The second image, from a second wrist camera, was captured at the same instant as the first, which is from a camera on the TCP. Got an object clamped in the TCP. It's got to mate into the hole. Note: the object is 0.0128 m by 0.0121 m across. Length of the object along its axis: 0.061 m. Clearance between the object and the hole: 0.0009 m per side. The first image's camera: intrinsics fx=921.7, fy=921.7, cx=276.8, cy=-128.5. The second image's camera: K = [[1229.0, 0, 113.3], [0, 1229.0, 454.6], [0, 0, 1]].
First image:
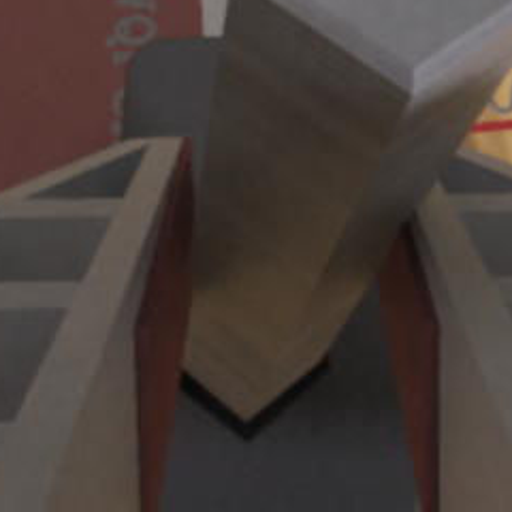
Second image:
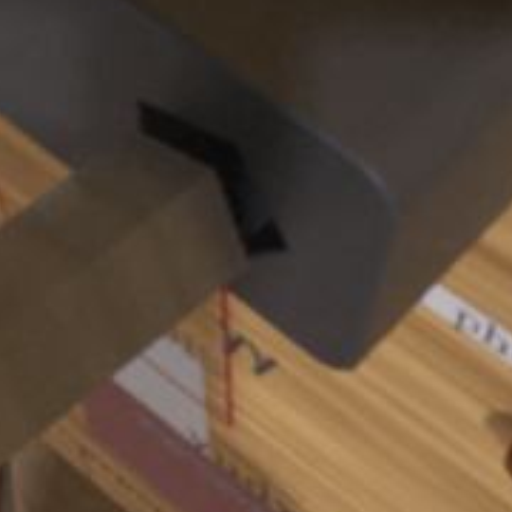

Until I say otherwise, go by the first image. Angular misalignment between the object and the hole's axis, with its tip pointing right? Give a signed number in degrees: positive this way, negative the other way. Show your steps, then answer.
Tip at [246, 336]
50 mm back along its center line: [346, 65]
If it were straight, that would be at [204, 115]
The difference has a component of 142.2 px right
At about 21.36 px/mm, that's 142.2 / 21.36 = 6.7 mm
Its tail end leans asin(6.7 / 50) = 8° that way, so its tip points left
Answer: -8
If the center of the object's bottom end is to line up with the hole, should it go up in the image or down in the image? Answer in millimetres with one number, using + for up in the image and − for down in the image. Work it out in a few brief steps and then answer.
Tip at [246, 336], hole at [245, 339]
Gap along the axis ≈ 2.0 mm
Pushed straight in, it lands at [246, 340]
Its miss has a component of 1.3 px down in the image
Scale that way ≈ 12.17 px/mm
Offset = 1.3 / 12.17 = 0.1 mm
Answer: 0.1
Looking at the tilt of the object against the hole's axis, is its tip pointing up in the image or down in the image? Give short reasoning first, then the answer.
Tip at [246, 336]
50 mm back along its center line: [346, 65]
If it were straight, that would be at [204, 115]
The difference has a component of 53.5 px up in the image
At about 20.07 px/mm, that's 53.5 / 20.07 = 2.7 mm
Its tail end leans asin(2.7 / 50) = 3° that way, so its tip points down in the image
Answer: Down
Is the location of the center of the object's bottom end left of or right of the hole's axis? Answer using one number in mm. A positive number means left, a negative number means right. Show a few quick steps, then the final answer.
Tip at [246, 336], hole at [245, 339]
Gap along the axis ≈ 2.0 mm
Pushed straight in, it lands at [246, 340]
Its miss has a component of 1.3 px right
Scale that way ≈ 11.02 px/mm
Offset = 1.3 / 11.02 = 0.1 mm
Answer: -0.1
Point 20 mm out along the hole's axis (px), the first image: [235, 285]
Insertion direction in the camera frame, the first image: [0.01, 0.60, 0.80]
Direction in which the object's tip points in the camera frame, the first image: [-0.12, 0.64, 0.76]
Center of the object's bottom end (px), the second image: [188, 205]
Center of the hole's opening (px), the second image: [205, 188]
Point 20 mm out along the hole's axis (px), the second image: [12, 372]
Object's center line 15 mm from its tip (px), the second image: [34, 322]
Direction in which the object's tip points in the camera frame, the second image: [0.72, -0.60, 0.34]
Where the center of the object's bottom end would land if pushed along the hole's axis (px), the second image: [206, 188]
